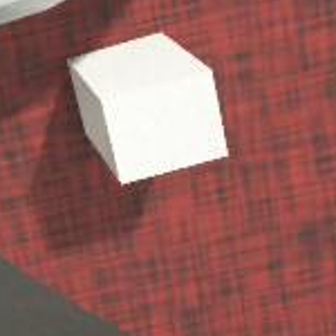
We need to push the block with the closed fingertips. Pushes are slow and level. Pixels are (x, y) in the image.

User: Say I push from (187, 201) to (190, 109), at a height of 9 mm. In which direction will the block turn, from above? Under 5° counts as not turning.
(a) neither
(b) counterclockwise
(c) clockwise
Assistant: b
